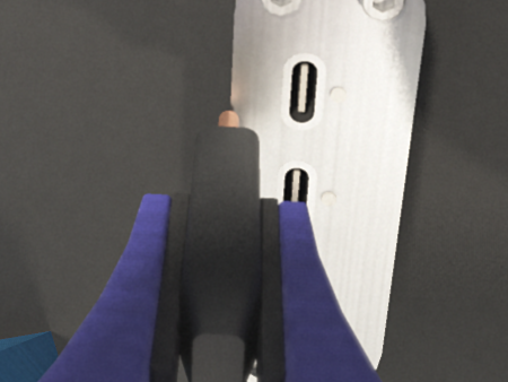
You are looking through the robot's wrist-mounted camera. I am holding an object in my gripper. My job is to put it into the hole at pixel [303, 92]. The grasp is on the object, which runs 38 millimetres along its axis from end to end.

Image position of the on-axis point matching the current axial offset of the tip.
(303, 97)
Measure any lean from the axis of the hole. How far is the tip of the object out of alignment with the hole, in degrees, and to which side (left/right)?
2 degrees, left
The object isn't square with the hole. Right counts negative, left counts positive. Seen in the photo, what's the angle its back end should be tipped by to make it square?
2°
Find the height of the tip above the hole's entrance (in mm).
1.2 mm
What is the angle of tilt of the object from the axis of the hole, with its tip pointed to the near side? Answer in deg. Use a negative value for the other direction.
-1
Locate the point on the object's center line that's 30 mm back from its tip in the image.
(220, 306)
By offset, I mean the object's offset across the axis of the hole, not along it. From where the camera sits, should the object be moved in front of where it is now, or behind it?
in front
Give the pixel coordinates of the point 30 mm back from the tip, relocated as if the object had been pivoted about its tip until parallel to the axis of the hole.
(210, 311)
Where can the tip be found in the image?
(227, 137)
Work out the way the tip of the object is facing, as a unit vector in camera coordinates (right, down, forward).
[0.05, -0.37, 0.93]
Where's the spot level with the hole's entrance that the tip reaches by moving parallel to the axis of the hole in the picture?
(228, 132)
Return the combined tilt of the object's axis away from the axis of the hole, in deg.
2°
